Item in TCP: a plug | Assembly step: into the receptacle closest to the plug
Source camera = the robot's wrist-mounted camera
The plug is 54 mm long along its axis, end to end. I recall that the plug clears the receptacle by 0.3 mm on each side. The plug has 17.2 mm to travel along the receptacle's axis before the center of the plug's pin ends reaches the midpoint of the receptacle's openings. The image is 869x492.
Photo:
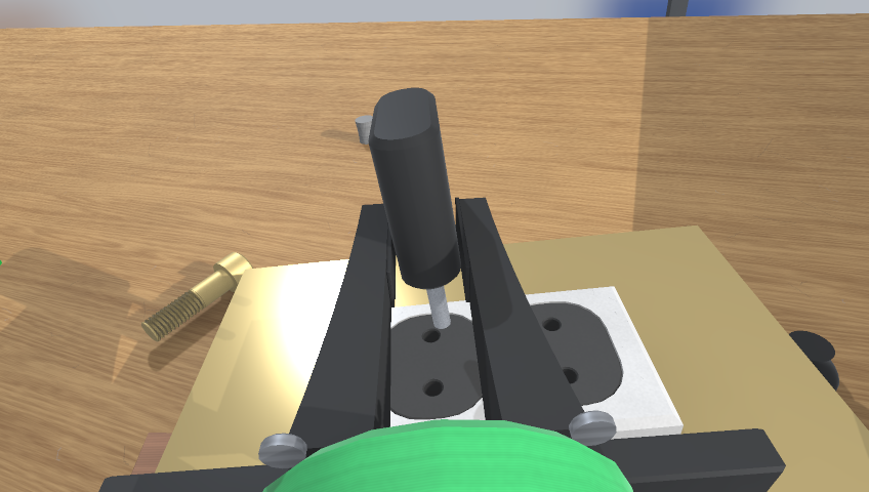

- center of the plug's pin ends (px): (440, 300)
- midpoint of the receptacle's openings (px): (432, 360)
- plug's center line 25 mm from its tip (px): (425, 223)
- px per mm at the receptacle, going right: 3.5
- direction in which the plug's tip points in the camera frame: [0.15, 0.82, 0.55]
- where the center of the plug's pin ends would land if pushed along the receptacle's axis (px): (445, 343)

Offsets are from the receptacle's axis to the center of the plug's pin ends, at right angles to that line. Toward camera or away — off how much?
5.5 mm away from the camera.

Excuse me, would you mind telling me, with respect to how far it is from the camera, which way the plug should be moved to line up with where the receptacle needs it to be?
Nearer the camera

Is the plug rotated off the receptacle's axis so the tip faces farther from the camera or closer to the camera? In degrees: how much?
2.8° closer

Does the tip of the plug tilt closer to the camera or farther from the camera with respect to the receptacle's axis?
closer

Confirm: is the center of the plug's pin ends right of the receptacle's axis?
yes

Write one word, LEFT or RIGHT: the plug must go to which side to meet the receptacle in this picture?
LEFT

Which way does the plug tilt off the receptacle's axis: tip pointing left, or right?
right
